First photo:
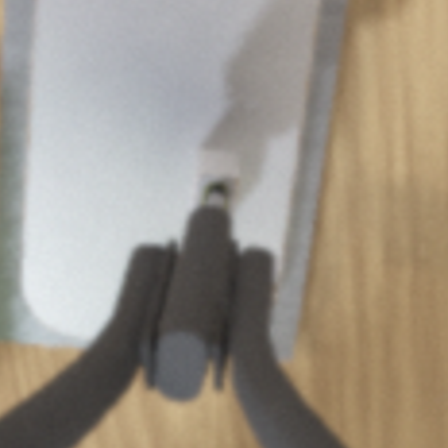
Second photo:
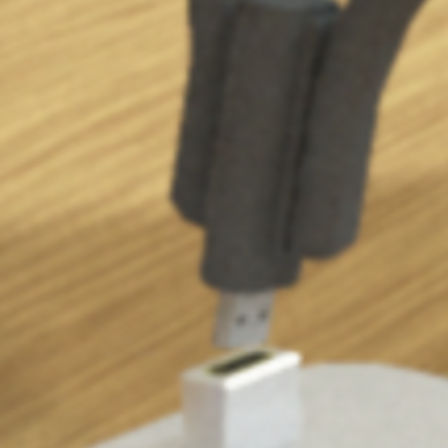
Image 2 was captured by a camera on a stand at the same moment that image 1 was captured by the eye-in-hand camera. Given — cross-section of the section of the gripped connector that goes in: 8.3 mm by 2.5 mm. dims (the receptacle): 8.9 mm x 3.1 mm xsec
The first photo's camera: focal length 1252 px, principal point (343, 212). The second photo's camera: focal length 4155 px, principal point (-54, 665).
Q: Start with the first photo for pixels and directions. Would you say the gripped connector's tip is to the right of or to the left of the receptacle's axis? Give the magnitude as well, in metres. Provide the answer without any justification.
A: 0.0000 m

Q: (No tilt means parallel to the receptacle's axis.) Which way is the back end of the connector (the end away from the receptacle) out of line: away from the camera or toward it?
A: Away from the camera

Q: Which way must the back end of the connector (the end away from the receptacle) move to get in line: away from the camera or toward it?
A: Toward it

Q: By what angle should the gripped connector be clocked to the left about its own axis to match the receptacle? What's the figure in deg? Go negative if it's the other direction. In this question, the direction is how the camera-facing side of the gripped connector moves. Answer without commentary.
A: 0

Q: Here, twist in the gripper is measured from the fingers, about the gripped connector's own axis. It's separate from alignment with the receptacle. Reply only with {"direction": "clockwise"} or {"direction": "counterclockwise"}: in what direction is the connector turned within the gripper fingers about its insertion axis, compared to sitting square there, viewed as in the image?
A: {"direction": "clockwise"}

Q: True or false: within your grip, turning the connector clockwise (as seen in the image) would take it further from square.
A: True

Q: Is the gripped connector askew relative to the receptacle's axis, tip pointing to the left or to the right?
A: right
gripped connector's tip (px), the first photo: (214, 214)
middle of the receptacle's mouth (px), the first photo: (213, 209)
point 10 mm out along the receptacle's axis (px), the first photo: (215, 236)
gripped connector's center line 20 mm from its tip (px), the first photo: (198, 287)
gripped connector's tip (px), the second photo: (238, 343)
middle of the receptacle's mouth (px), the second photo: (239, 363)
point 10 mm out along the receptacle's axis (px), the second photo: (237, 276)
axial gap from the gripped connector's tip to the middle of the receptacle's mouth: 0.0023 m
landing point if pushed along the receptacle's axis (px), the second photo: (239, 363)
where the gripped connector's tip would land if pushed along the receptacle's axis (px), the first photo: (214, 208)
